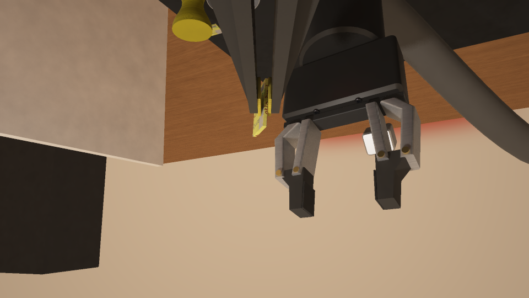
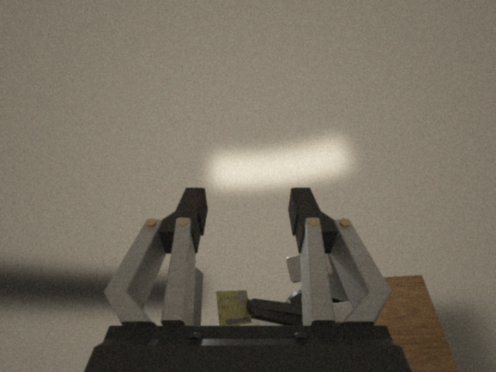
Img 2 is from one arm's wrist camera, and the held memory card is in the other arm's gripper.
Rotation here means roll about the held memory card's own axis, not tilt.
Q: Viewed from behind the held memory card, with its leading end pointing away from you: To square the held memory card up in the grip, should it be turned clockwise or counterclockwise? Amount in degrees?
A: 4° counterclockwise
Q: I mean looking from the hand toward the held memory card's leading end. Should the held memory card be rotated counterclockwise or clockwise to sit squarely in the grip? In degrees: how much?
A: 4° counterclockwise
